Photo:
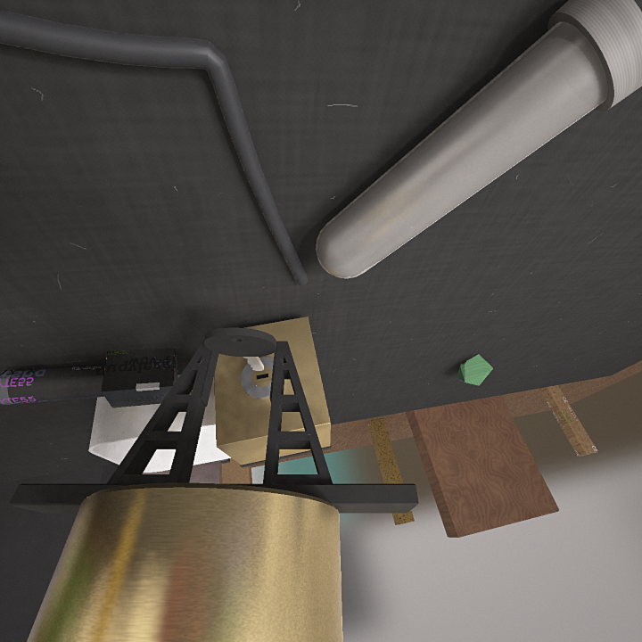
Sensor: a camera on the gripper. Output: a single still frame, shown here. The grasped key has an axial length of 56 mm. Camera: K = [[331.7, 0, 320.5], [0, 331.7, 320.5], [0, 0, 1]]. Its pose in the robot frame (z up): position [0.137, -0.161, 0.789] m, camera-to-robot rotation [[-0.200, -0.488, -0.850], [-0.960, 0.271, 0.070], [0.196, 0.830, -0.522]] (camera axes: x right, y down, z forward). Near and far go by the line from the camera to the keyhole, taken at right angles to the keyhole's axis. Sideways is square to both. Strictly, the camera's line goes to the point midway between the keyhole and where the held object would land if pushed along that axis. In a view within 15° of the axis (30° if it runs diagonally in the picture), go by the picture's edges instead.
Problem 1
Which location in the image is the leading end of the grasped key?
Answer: [259, 369]
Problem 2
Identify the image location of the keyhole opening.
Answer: [262, 376]
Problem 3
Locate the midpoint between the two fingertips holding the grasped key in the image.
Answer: [247, 345]
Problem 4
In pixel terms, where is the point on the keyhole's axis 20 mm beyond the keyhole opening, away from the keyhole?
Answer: [255, 360]
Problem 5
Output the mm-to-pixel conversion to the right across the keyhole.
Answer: 1.9
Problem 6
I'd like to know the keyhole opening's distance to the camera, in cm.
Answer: 18.7 cm
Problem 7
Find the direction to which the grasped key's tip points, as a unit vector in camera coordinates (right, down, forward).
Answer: [0.00, 0.38, 0.92]
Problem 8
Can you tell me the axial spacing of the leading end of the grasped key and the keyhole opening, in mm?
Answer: 10
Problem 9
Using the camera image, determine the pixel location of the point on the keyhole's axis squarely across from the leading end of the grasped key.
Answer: [259, 369]
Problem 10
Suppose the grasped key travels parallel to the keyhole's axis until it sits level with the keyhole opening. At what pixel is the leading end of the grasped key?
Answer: [262, 376]
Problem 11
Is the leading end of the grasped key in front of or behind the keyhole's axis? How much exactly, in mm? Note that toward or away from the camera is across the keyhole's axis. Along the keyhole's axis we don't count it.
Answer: 0 mm
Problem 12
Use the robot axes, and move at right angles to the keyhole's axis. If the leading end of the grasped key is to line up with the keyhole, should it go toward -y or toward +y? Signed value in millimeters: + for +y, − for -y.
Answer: 0
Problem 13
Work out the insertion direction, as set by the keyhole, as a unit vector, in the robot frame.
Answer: [-0.98, 0.19, 0.00]
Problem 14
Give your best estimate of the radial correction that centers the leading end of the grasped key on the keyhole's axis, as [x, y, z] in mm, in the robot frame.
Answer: [0.0, -0.1, -0.2]
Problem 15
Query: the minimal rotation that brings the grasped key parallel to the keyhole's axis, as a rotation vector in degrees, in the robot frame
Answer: [2, 9, -1]
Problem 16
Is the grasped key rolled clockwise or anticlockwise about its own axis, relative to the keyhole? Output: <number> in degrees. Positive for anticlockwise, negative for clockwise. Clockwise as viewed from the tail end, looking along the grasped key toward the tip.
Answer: -11.4
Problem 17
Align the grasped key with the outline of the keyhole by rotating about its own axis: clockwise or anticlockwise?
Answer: Anticlockwise
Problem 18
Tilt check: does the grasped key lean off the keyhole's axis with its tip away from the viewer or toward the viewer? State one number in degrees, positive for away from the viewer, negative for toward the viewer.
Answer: +8.9
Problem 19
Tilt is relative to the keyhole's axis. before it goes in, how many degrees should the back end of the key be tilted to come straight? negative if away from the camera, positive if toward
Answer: -8.9°
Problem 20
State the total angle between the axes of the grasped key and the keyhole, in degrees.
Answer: 9.4
